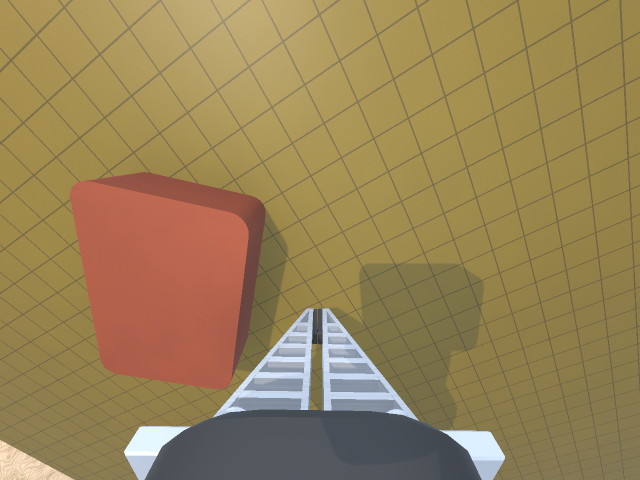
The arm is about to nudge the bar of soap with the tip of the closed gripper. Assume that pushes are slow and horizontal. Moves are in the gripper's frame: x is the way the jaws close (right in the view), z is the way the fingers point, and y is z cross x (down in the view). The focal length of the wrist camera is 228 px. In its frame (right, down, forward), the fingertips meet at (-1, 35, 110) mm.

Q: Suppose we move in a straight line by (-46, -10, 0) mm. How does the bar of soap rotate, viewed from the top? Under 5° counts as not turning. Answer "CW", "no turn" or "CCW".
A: no turn

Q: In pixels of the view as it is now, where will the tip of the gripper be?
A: (218, 295)
